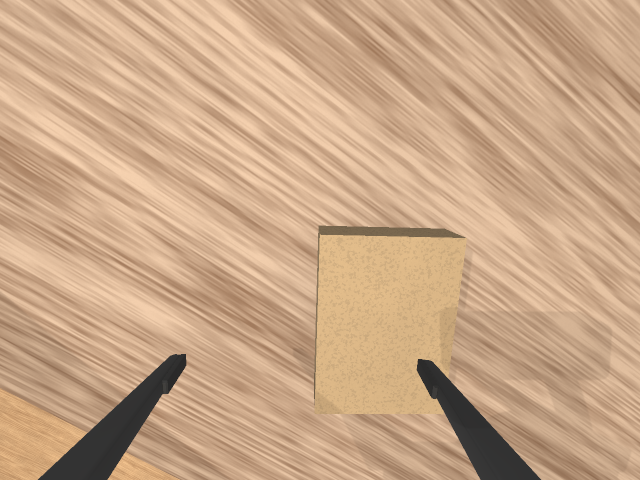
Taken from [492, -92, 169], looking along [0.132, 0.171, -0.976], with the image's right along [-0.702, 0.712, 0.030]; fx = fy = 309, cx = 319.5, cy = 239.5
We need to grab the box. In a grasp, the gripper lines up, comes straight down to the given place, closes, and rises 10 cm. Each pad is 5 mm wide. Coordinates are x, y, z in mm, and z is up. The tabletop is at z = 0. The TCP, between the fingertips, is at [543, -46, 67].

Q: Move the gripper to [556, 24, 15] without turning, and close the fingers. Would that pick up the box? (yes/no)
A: yes

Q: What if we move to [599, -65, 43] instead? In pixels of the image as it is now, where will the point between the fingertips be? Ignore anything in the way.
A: [188, 386]

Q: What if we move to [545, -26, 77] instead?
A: [338, 418]

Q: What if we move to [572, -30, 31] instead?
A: [286, 376]

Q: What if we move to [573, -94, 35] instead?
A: [181, 298]

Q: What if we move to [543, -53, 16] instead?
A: [295, 295]

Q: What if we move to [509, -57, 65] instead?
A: [347, 277]

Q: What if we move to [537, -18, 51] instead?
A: [358, 371]

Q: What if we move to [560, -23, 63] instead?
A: [314, 420]
